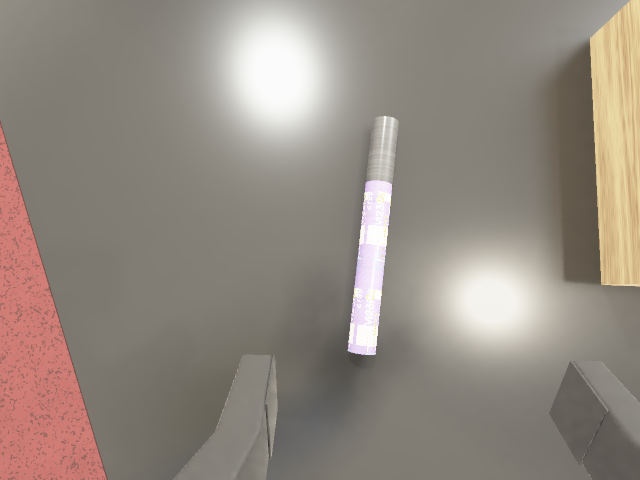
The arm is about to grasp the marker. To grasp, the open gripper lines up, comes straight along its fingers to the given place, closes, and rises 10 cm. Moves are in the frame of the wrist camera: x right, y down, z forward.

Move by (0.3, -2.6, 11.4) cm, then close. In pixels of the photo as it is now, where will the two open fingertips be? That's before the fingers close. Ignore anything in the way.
(302, 268) and (448, 271)

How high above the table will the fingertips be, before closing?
1.2 cm

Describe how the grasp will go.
It's held firmly, and lifts cleanly.

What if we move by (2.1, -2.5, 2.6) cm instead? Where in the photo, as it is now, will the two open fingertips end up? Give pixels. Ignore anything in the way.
(342, 288) and (575, 292)

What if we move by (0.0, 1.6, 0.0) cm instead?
(276, 436) and (558, 442)

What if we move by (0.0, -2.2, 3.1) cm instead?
(285, 295) and (509, 299)

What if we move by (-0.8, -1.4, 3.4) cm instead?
(265, 315) and (485, 319)
